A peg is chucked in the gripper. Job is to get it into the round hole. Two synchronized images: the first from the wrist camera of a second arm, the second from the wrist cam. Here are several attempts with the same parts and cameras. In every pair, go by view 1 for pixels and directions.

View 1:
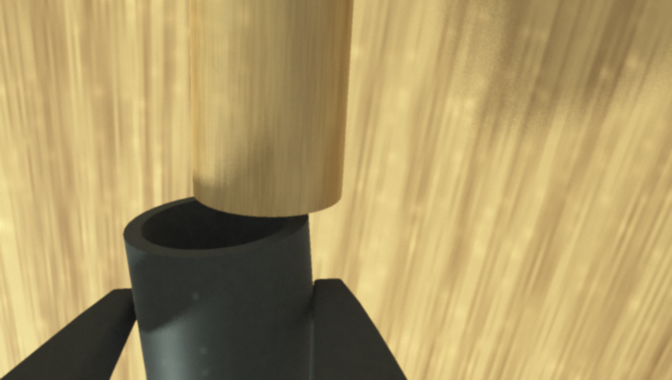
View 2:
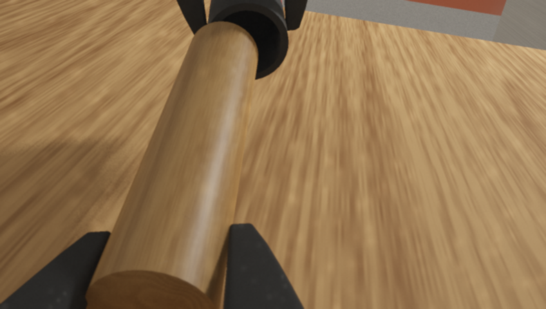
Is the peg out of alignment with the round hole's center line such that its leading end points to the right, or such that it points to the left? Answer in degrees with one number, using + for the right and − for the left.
-6
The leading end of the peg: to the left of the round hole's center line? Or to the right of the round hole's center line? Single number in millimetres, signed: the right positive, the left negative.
10.7
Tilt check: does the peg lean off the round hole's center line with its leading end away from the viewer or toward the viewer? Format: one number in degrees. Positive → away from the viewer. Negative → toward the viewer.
1
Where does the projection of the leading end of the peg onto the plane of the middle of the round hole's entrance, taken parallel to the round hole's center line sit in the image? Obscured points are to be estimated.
(270,214)

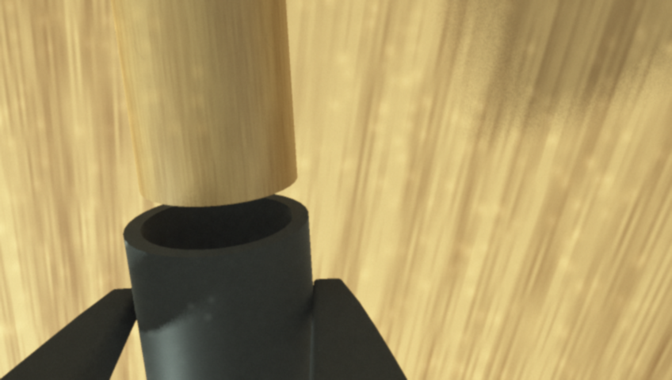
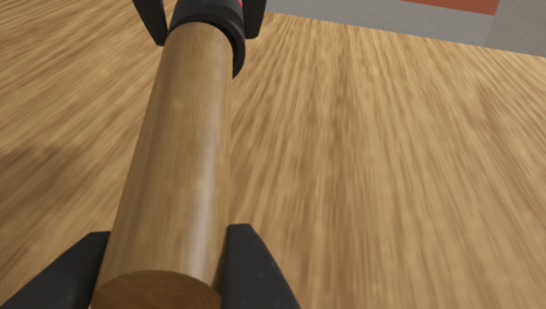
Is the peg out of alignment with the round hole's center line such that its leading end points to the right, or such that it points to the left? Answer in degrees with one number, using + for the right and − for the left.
0
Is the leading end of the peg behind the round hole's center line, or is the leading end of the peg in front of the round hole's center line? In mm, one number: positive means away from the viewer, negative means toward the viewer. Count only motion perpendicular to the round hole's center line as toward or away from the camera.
-3.8
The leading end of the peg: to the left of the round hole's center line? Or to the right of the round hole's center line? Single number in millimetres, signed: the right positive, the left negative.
1.2
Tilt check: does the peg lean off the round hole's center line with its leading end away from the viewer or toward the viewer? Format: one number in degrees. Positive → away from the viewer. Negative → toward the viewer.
0
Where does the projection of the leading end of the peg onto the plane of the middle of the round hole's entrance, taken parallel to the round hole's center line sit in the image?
(224,225)

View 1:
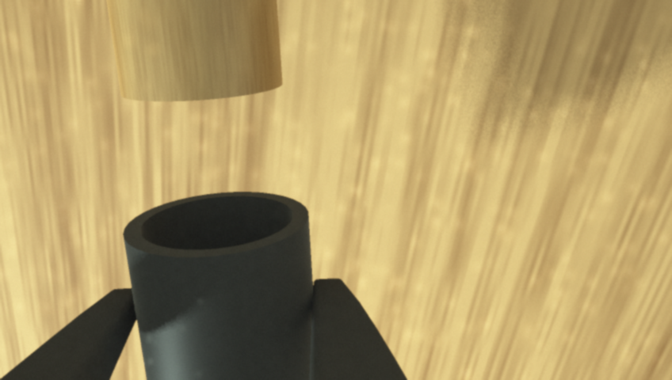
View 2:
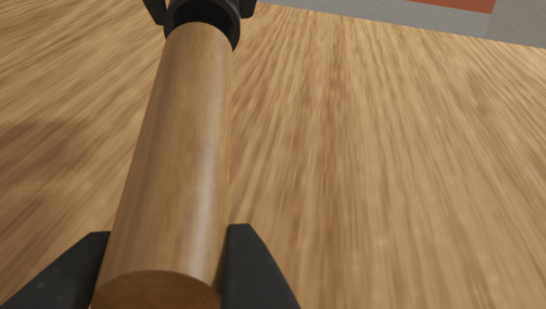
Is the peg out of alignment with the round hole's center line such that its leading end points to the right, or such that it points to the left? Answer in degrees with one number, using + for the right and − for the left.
0
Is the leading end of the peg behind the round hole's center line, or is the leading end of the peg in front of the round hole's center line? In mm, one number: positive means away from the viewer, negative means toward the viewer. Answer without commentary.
0.0
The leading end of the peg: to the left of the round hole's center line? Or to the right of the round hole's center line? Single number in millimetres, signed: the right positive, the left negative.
0.0
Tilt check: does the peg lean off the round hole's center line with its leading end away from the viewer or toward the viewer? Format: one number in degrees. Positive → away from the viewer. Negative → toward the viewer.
0
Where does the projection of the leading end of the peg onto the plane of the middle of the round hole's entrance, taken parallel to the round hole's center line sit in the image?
(218,219)
